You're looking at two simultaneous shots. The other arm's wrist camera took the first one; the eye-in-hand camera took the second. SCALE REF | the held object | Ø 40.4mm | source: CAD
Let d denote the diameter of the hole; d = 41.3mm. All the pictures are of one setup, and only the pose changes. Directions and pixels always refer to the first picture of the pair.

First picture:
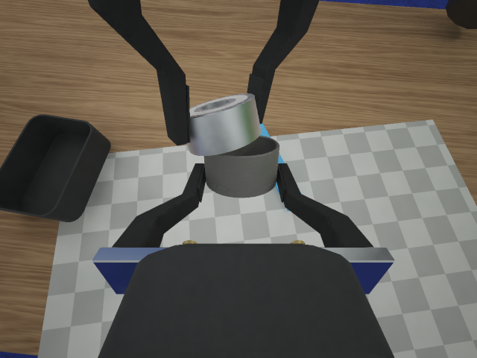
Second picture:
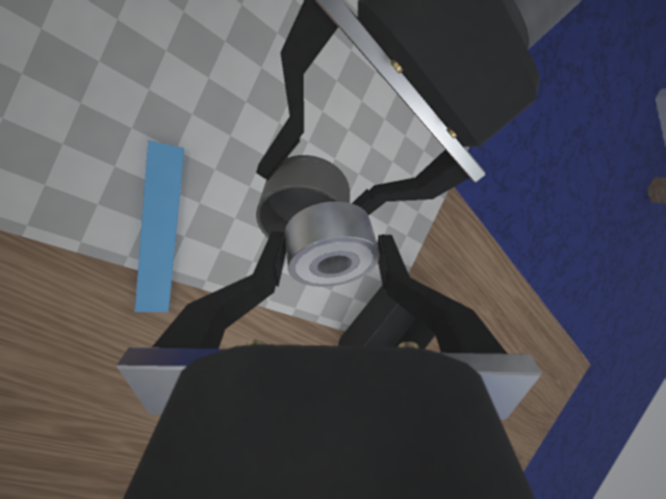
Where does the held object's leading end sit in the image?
(224, 139)
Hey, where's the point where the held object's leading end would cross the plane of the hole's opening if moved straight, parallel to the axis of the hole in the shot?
(225, 147)

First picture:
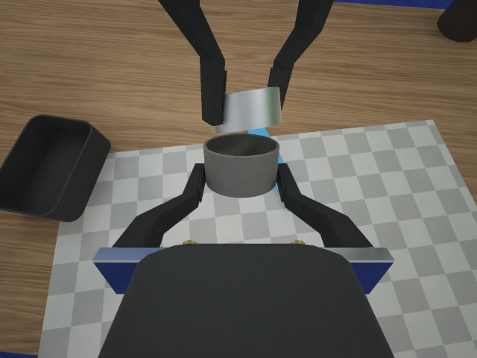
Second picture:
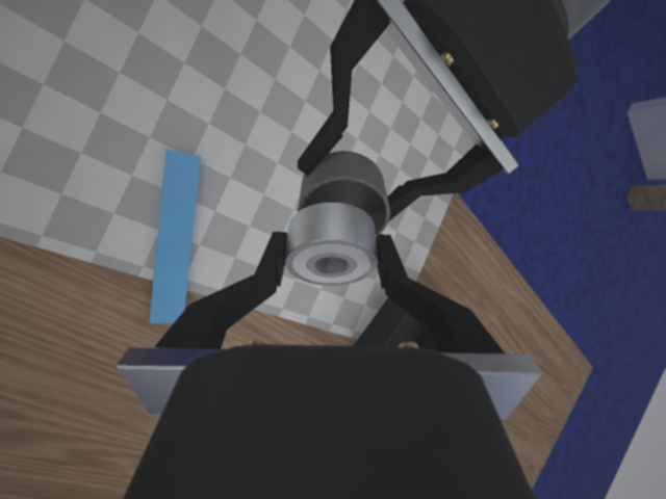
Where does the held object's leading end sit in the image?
(247, 126)
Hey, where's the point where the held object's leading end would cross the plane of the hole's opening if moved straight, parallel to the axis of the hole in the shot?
(247, 140)
